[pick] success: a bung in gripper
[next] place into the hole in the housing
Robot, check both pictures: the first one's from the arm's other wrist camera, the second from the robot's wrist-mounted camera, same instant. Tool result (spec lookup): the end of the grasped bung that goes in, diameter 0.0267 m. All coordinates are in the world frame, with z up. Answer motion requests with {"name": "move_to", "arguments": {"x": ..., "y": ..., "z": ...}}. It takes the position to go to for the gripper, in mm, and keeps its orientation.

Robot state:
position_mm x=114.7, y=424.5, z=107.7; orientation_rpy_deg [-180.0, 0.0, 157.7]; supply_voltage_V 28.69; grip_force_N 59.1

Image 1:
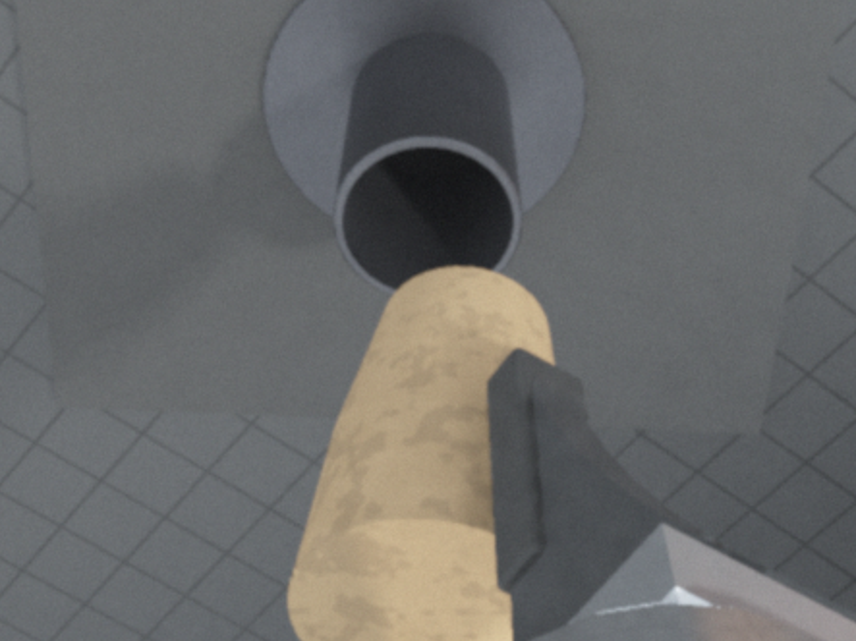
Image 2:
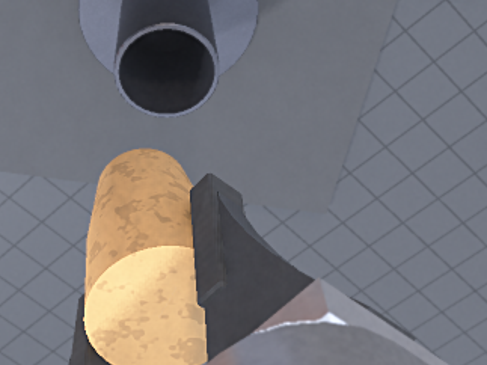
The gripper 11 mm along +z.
{"name": "move_to", "arguments": {"x": 114.7, "y": 424.5, "z": 118.7}}
